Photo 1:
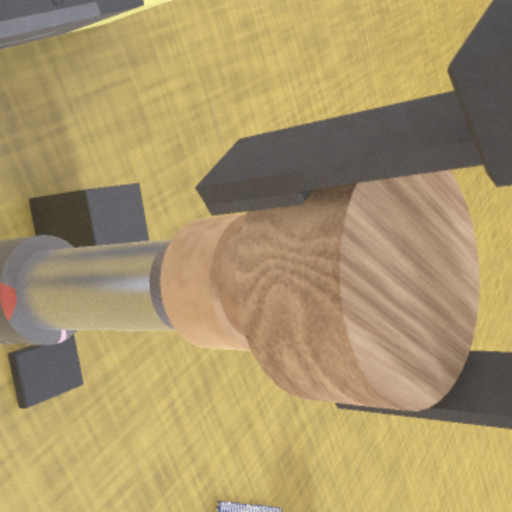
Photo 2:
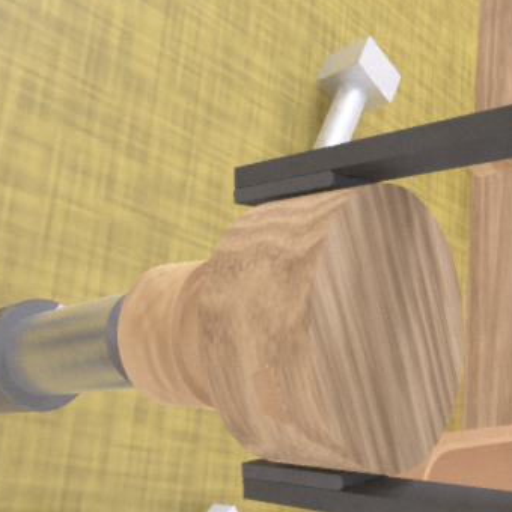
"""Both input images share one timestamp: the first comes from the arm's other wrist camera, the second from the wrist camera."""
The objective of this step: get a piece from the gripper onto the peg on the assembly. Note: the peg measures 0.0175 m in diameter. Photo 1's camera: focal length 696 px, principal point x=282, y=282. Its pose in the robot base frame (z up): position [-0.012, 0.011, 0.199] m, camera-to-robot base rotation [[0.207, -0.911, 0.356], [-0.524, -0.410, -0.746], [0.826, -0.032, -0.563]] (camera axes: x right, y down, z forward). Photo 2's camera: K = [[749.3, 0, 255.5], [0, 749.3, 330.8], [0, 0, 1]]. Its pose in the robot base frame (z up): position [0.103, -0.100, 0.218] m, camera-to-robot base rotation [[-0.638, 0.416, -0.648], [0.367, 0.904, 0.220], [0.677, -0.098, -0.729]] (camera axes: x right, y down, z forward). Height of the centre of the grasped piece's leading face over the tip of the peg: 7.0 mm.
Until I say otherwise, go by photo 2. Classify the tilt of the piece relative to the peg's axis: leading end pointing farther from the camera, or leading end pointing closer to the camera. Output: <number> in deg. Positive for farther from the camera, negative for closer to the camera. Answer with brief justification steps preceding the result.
Leading end at x=172, y=335
30 mm back along its center line: x=315, y=330
If it were straight, that would be at x=301, y=314
The difference has a component of 13.0 px farther from the camera
At about 4.84 px/mm, that's 13.0 / 4.84 = 2.7 mm
Its back end leans asin(2.7 / 30) = 5° that way, so its leading end points closer to the camera
Answer: -5

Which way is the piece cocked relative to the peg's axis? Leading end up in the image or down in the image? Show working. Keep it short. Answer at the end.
Leading end at x=172, y=335
30 mm back along its center line: x=315, y=330
If it were straight, that would be at x=301, y=314
The difference has a component of 18.5 px down in the image
At about 7.11 px/mm, that's 18.5 / 7.11 = 2.6 mm
Its back end leans asin(2.6 / 30) = 5° that way, so its leading end points up in the image
Answer: Up

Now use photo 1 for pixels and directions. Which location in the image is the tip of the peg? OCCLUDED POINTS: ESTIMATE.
x=182, y=284

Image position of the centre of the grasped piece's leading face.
x=210, y=283

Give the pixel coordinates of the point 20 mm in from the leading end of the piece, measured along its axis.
x=294, y=280

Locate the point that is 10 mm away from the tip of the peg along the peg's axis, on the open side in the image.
x=224, y=282

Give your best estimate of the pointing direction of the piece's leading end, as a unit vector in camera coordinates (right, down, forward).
[-0.75, 0.02, 0.66]

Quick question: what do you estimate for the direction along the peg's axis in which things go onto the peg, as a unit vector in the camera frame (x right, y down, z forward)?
[-0.83, 0.03, 0.56]

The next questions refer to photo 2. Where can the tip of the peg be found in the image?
x=148, y=337

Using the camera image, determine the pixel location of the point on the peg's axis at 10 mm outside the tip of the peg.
x=183, y=332

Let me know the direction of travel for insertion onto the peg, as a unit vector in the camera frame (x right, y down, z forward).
[-0.68, 0.10, 0.73]

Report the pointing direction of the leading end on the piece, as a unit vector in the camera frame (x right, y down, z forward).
[-0.75, 0.02, 0.66]

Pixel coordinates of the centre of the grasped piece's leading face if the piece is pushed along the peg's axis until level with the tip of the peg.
x=148, y=338

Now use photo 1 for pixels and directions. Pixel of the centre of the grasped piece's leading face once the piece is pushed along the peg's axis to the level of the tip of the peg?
x=182, y=284
